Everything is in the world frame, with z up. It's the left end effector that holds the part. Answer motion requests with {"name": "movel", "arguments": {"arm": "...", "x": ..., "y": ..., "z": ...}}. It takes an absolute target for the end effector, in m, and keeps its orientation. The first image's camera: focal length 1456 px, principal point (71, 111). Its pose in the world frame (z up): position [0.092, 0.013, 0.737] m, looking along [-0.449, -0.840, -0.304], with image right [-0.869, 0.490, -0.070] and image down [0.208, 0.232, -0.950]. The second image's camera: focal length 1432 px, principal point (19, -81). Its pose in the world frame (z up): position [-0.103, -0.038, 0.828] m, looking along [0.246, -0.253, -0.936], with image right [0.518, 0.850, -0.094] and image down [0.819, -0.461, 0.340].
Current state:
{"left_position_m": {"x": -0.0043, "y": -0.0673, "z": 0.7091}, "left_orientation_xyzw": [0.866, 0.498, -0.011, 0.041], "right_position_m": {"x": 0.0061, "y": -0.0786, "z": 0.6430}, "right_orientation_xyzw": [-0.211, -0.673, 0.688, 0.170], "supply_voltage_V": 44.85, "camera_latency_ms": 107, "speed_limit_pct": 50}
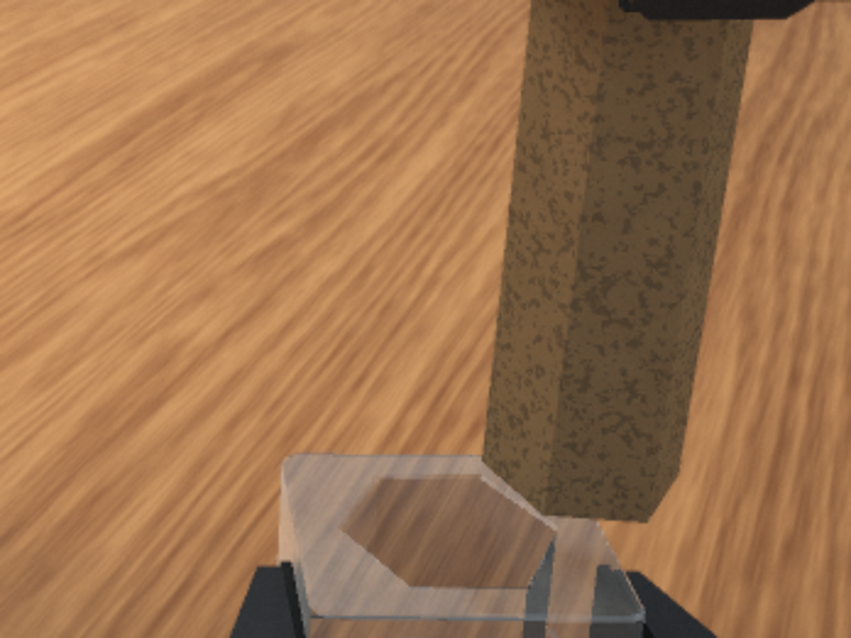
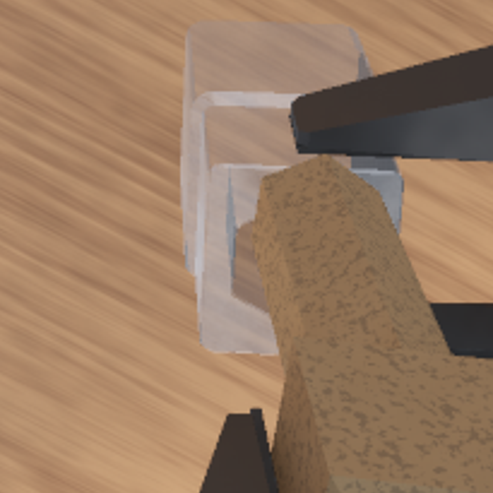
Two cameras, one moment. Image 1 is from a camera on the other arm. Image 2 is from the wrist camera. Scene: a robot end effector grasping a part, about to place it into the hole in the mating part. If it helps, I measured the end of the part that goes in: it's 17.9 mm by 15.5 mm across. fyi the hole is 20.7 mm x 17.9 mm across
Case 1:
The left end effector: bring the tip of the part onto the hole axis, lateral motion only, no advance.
{"name": "movel", "arguments": {"arm": "left", "x": 0.0053, "y": -0.0738, "z": 0.7098}}
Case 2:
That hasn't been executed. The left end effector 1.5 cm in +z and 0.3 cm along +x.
{"name": "movel", "arguments": {"arm": "left", "x": -0.0013, "y": -0.0673, "z": 0.7241}}
